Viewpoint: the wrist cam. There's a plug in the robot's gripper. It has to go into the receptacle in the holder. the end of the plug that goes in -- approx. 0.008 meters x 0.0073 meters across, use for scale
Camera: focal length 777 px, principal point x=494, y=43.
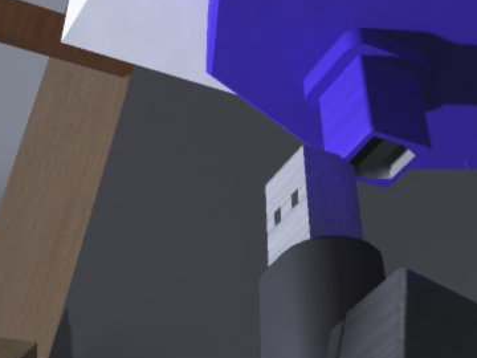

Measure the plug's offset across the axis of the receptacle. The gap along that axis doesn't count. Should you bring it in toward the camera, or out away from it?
Out away from it
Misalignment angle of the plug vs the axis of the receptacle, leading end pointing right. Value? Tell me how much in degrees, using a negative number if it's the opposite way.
0
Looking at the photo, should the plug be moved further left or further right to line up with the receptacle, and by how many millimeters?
Further right, 8.1 mm
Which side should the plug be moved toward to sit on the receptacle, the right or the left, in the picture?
right
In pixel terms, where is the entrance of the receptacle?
x=380, y=160
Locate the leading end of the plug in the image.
x=312, y=170
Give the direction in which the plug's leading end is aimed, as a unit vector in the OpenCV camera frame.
[-0.23, -0.71, 0.66]
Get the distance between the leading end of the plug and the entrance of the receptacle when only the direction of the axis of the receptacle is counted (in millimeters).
8.5 mm
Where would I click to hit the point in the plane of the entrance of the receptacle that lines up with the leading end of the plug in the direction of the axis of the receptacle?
x=307, y=112
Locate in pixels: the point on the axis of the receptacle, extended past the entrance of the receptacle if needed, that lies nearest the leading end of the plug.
x=388, y=215
